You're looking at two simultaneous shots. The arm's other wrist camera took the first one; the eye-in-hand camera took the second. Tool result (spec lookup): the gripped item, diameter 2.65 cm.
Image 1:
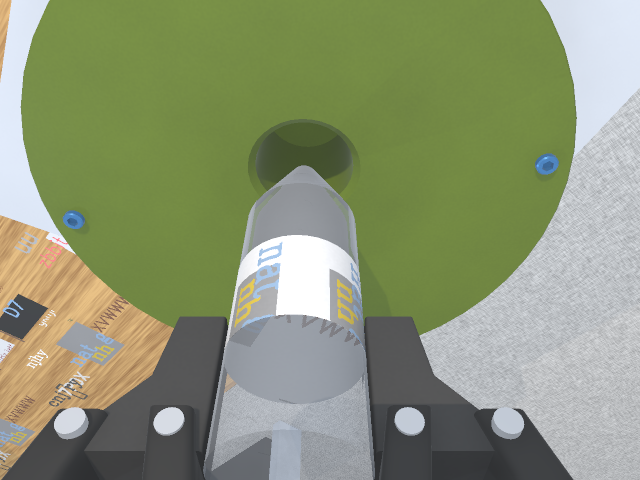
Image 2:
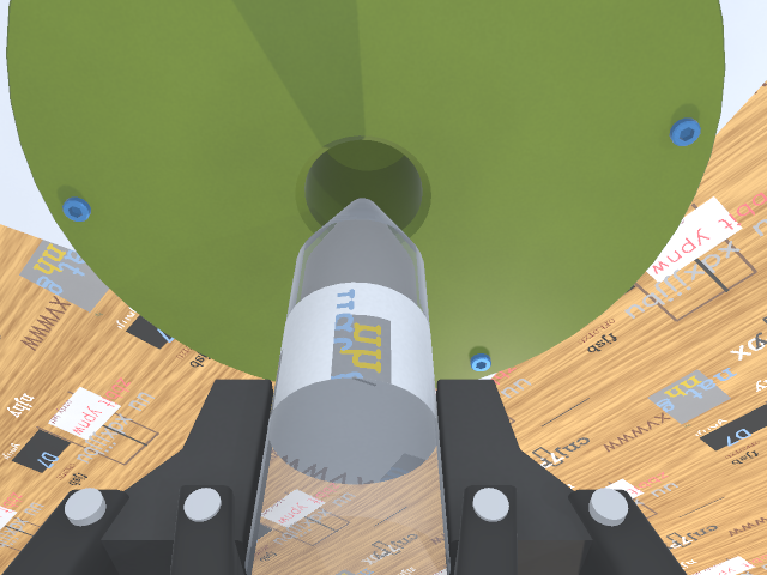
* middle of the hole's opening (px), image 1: (304, 170)
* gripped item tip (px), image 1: (304, 175)
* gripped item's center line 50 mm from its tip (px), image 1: (297, 306)
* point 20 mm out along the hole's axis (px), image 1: (302, 212)
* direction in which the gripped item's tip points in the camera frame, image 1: [0.00, -0.64, 0.77]
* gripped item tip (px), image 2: (362, 210)
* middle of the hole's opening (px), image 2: (363, 198)
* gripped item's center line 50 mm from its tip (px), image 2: (356, 367)
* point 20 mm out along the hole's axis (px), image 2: (361, 247)
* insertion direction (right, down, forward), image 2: [0.00, -0.64, 0.77]
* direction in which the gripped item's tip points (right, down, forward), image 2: [0.00, -0.64, 0.77]
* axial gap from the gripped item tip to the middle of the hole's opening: 4.0 mm
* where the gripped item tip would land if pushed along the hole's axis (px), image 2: (363, 201)
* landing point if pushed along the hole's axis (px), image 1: (304, 168)
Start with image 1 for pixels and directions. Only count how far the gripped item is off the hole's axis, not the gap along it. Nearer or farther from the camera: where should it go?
farther
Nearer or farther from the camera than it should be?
nearer
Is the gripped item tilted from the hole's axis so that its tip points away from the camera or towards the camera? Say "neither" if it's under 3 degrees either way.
neither
